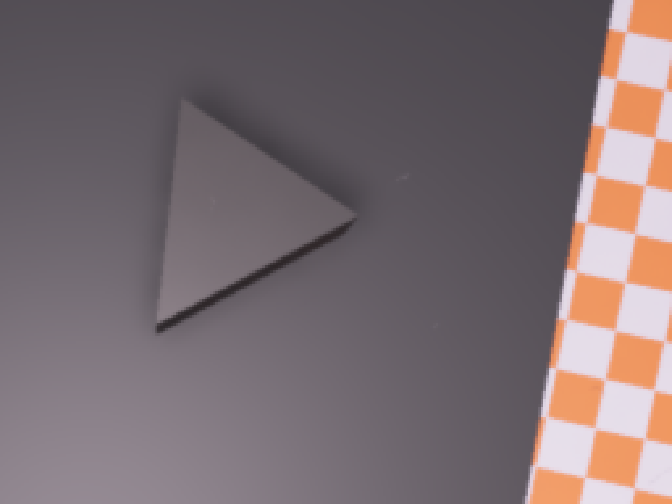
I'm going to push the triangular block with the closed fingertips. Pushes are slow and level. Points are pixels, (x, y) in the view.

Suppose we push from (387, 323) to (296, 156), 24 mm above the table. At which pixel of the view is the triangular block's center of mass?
(229, 221)

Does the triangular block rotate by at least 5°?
Yes
